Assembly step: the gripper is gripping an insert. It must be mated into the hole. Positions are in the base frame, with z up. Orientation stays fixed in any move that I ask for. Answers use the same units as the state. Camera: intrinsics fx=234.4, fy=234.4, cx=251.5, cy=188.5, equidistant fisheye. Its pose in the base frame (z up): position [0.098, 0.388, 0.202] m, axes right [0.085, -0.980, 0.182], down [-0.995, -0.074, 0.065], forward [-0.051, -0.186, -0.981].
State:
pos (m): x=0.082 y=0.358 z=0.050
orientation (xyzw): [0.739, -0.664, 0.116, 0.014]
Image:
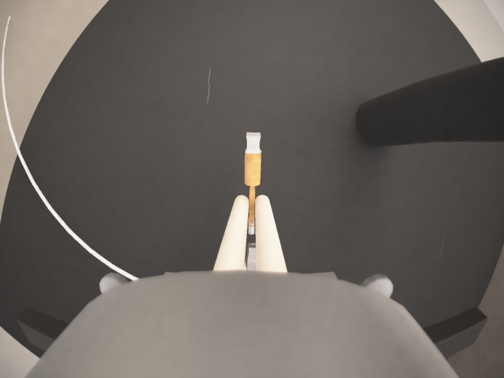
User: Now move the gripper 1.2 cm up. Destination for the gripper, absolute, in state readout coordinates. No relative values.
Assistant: x=0.082 y=0.358 z=0.062
